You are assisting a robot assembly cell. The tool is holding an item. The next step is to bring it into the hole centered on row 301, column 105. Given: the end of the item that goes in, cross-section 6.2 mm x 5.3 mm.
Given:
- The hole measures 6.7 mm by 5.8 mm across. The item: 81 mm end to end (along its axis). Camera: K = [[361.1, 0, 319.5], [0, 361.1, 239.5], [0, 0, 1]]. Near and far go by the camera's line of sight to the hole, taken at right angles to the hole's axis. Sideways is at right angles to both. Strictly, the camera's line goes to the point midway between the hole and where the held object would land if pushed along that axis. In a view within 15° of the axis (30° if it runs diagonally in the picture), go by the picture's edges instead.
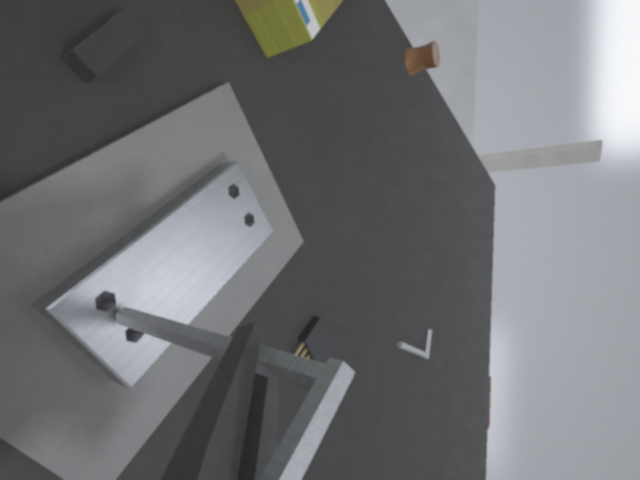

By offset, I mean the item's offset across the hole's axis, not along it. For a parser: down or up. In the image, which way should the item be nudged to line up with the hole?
up

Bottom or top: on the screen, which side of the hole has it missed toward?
bottom

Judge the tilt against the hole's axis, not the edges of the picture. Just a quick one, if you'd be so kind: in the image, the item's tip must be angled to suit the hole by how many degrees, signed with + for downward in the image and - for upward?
+2°

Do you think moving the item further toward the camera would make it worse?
No

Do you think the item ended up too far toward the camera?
No
